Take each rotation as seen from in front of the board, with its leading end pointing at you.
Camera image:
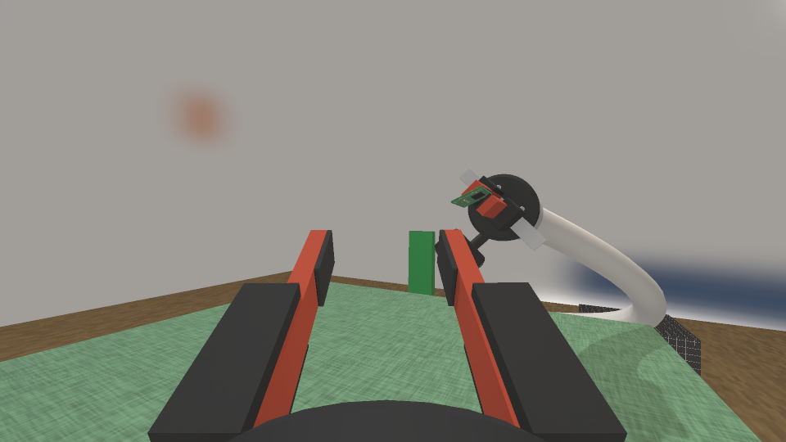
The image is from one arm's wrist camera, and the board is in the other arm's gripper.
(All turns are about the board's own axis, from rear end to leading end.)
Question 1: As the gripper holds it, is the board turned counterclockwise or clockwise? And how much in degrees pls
Clockwise, 19°
